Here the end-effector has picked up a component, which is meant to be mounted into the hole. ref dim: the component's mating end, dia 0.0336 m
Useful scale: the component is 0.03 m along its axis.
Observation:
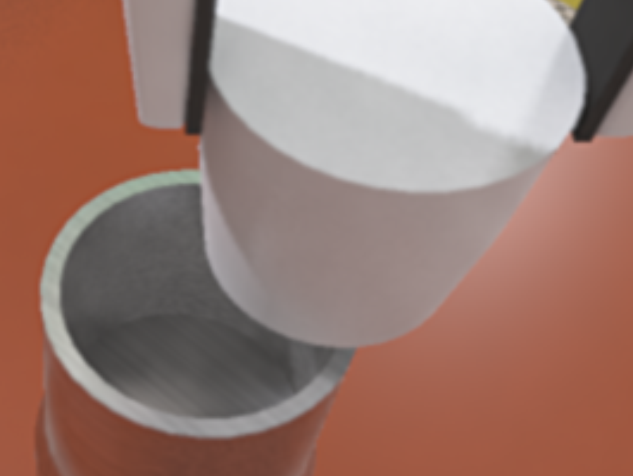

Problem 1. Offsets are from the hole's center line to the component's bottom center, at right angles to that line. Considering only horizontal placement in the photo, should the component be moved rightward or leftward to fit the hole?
It should be moved leftward.

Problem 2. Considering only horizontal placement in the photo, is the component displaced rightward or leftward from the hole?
It's displaced rightward.

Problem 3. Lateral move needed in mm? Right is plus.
-12.9 mm

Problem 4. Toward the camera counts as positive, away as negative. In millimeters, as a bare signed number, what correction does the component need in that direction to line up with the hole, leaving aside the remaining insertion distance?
9.0

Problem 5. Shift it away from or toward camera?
Toward
